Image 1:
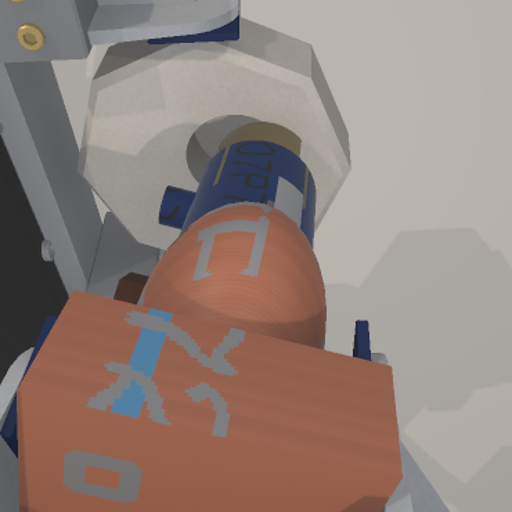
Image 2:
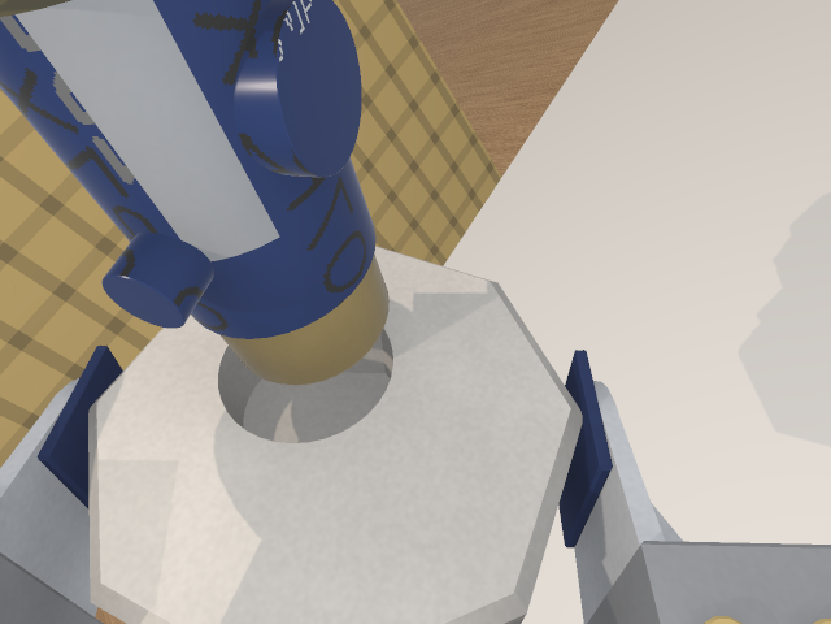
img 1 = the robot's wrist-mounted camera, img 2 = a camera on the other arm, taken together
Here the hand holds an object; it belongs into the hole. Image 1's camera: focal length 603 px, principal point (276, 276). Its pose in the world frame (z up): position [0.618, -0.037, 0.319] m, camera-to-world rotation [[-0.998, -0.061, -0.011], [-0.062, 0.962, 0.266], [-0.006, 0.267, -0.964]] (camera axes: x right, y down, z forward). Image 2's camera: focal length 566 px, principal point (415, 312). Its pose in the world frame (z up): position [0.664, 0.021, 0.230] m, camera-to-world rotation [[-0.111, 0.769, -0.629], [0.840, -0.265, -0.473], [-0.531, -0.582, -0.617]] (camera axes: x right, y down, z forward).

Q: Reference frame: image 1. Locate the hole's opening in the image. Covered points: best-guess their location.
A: (237, 160)
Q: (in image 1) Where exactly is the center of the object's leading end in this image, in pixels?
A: (264, 166)
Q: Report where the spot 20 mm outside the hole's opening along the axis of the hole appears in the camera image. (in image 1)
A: (229, 222)
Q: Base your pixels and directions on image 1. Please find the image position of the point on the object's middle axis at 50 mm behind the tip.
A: (230, 324)
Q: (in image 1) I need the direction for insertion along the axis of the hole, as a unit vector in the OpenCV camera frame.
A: [0.04, -0.72, 0.69]
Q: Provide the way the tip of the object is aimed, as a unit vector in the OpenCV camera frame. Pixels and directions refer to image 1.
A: [0.08, -0.60, 0.80]
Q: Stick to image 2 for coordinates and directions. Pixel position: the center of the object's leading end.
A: (313, 318)
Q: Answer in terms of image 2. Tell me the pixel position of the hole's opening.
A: (306, 363)
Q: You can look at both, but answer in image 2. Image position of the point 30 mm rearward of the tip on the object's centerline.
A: (200, 118)
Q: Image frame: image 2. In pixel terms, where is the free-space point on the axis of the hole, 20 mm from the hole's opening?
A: (271, 247)
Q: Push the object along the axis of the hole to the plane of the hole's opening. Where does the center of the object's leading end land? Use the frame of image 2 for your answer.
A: (315, 327)
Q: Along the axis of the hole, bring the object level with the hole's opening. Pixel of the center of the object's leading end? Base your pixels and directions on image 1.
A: (264, 161)
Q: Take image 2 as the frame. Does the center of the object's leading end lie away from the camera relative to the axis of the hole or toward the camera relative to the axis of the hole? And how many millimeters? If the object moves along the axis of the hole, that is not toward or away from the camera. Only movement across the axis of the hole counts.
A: away, 5.2 mm
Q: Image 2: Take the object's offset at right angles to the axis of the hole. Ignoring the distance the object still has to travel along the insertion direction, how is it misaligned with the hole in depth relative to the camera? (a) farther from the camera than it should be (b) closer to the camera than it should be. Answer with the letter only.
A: a
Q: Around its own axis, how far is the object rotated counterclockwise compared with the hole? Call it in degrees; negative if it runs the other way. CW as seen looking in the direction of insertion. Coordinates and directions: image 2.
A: -15
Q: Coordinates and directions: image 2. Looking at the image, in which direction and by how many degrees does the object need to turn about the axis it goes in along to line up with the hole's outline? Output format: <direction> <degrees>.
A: counterclockwise 15
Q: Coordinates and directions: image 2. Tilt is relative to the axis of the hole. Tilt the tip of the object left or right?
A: Left
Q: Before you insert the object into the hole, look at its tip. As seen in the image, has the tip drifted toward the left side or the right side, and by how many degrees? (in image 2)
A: The right side, 10 degrees
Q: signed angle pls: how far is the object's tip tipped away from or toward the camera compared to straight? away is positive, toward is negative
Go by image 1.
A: +9°
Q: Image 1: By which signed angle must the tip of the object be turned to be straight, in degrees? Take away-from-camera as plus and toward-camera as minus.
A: -9°
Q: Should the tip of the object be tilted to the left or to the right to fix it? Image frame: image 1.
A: The tip should be tilted to the left.
